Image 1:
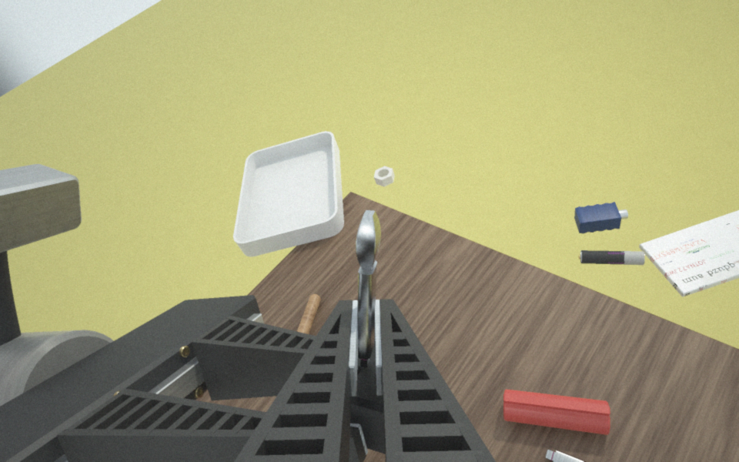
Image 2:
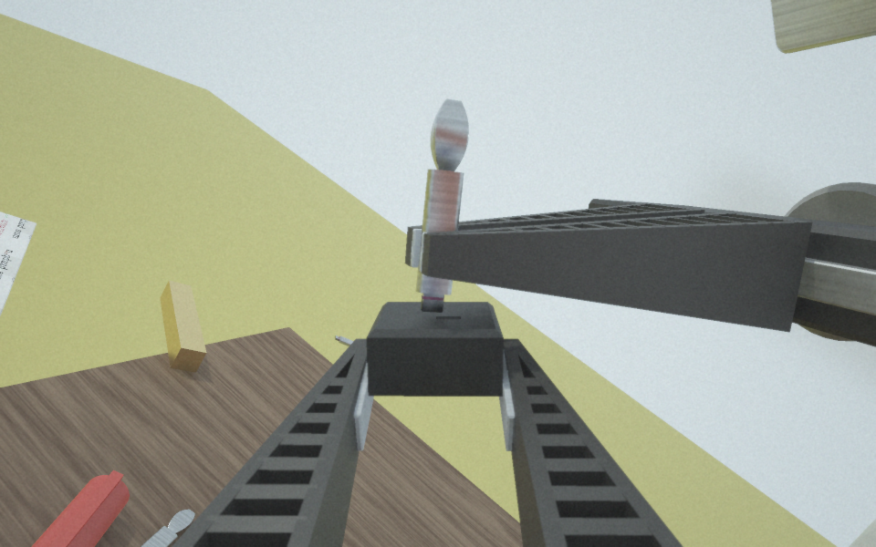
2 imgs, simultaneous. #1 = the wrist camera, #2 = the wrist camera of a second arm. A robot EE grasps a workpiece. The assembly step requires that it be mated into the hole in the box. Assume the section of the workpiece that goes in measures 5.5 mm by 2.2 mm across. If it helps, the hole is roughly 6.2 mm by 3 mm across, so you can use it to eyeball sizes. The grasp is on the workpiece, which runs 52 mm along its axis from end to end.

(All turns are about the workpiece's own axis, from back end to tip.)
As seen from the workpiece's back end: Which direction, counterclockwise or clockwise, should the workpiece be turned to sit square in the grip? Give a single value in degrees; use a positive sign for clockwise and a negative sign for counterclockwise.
-11
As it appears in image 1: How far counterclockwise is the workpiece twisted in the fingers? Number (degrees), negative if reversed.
-11
